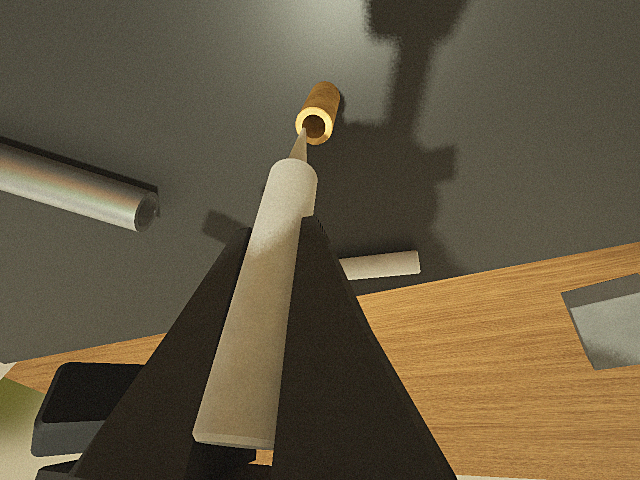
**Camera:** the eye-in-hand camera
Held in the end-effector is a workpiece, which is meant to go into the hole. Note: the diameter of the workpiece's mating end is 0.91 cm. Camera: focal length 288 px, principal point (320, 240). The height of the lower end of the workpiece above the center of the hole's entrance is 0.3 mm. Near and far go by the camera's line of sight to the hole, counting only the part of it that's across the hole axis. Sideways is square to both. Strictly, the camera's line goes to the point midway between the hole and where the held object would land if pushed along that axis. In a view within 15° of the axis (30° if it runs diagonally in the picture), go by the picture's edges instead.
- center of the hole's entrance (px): (313, 126)
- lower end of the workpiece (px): (303, 129)
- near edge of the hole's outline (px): (318, 115)
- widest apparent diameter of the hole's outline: 25 px
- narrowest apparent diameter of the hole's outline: 23 px
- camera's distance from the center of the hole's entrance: 12.4 cm
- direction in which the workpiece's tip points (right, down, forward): [0.08, -0.78, 0.62]
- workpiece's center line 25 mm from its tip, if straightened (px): (291, 157)
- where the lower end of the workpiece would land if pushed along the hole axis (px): (304, 129)
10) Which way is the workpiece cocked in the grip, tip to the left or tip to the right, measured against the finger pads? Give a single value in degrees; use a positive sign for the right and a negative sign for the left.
0
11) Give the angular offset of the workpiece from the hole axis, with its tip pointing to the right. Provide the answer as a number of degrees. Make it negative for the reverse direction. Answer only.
-6
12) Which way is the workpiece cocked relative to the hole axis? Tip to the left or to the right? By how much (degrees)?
6 deg left
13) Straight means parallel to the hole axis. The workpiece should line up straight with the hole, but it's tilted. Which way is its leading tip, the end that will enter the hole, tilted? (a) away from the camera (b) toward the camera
b
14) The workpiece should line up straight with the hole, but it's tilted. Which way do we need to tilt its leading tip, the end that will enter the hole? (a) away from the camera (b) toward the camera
a
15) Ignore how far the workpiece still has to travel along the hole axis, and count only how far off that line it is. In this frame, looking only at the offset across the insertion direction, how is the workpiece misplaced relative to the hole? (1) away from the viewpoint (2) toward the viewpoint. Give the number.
1
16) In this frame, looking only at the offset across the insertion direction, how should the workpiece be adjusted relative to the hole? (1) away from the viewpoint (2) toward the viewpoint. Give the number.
2
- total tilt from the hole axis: 10 deg
